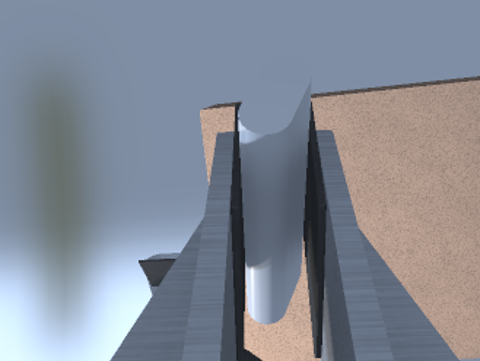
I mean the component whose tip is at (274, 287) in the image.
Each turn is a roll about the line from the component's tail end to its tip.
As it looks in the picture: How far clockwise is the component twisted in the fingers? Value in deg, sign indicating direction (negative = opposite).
+22.1
